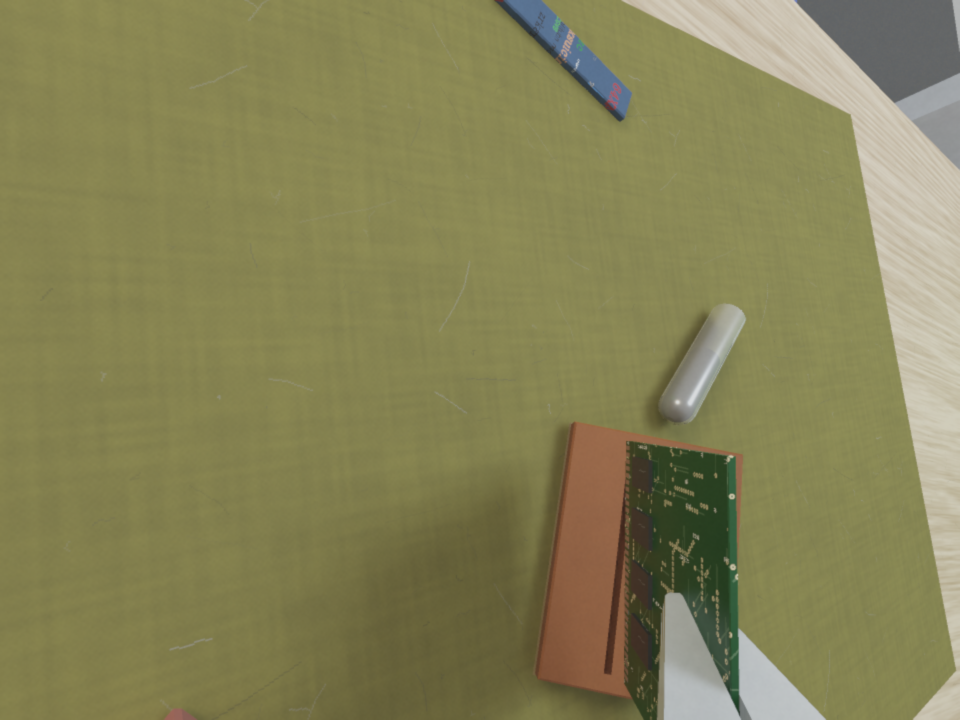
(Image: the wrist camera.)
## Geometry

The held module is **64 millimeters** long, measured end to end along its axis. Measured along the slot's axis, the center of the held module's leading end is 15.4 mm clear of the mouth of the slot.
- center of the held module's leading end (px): (627, 558)
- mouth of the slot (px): (620, 554)
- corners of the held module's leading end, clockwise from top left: (625, 445), (631, 445), (629, 678), (623, 678)
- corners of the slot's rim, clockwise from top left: (628, 449), (635, 450), (611, 672), (603, 671)
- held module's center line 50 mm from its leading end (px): (699, 627)
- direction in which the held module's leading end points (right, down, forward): [0.00, 0.11, 0.99]
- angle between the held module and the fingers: 28.3°
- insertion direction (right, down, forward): [-0.02, 0.28, 0.96]
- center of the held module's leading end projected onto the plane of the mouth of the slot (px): (613, 554)

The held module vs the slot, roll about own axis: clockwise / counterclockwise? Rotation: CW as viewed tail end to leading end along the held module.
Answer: counterclockwise

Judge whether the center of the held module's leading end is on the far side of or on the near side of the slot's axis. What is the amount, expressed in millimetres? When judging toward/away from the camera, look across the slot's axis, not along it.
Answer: near side, 2 mm

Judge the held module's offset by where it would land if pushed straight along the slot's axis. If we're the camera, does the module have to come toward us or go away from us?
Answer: away from us
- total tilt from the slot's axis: 10.0°
